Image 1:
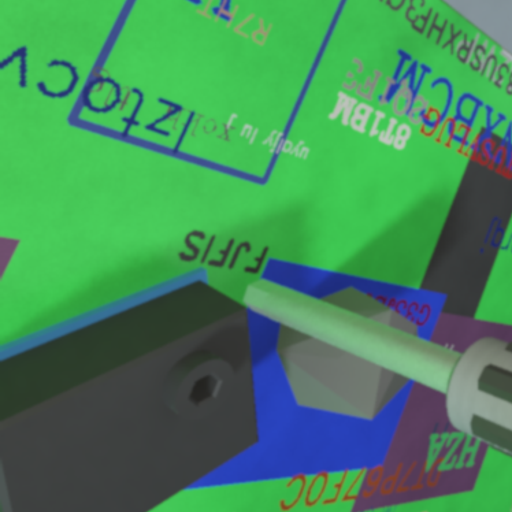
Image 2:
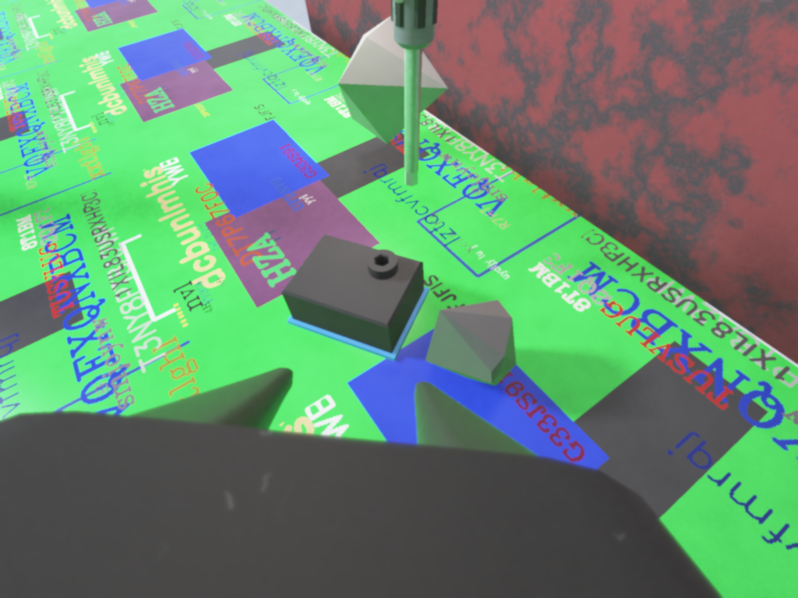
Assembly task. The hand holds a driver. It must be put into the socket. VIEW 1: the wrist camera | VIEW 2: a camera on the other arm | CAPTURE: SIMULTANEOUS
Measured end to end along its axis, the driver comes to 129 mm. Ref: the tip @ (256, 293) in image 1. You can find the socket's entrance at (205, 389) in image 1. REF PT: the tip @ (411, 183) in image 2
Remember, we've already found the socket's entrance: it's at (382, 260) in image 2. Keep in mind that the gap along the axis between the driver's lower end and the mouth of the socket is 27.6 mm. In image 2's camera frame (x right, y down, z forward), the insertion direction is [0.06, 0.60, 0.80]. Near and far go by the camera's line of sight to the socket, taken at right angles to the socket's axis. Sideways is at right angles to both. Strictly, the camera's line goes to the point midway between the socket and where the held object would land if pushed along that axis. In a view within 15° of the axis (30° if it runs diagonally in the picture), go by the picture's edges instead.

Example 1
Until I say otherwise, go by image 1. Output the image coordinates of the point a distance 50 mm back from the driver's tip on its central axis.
(379, 343)
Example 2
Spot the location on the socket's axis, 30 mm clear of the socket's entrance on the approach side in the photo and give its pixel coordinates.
(262, 431)
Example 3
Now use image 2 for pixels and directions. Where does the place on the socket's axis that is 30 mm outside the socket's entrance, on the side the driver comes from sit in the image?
(377, 224)
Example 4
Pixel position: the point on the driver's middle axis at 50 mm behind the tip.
(412, 102)
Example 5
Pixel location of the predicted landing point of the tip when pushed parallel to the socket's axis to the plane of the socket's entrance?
(412, 216)
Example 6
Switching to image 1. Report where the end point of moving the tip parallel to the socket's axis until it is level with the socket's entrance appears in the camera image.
(201, 263)
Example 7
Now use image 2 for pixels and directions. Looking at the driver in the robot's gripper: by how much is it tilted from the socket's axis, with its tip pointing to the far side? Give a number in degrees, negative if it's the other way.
-5
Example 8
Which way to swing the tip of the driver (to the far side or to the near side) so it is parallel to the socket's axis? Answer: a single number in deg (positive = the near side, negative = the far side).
-5
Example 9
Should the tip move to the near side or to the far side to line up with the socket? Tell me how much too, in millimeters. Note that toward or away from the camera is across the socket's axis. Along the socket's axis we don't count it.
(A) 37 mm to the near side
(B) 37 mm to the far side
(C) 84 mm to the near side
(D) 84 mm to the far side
A
